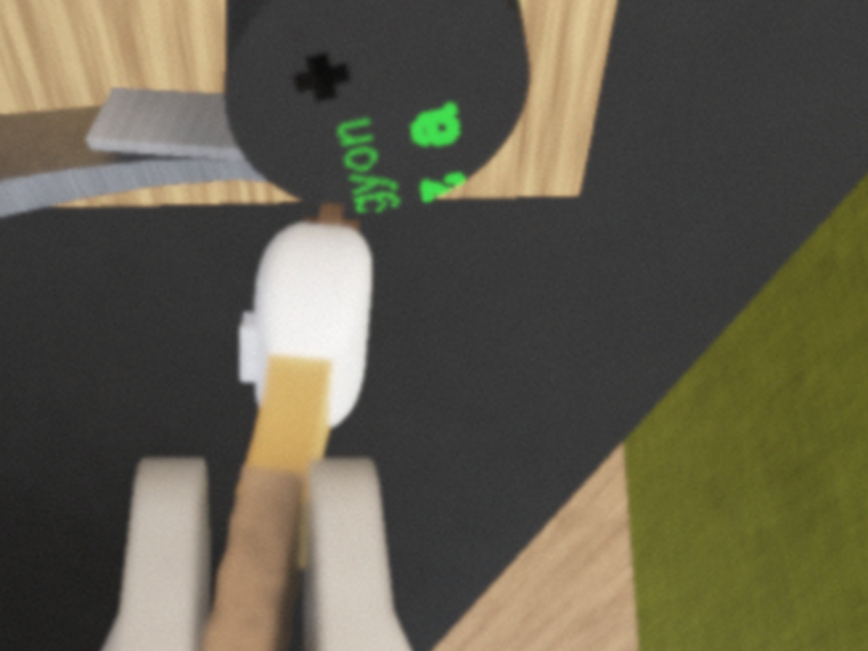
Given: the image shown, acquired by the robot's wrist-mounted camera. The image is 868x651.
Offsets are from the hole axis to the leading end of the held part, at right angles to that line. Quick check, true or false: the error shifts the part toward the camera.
False
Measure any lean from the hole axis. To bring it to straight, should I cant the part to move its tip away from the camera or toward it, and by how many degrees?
Tip toward the camera, 13°
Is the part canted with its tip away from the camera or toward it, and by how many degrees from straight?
Tip away from the camera, 13°
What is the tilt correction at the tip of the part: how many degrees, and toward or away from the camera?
13° toward the camera
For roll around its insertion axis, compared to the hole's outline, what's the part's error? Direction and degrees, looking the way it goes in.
Clockwise 13°
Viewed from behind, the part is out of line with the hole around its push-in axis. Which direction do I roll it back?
Counterclockwise
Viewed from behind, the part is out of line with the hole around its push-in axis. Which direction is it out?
Clockwise
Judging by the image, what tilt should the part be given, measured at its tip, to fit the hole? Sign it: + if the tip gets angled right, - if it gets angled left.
-8°
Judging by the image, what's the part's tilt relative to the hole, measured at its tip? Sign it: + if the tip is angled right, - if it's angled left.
8°
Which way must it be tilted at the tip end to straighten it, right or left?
left
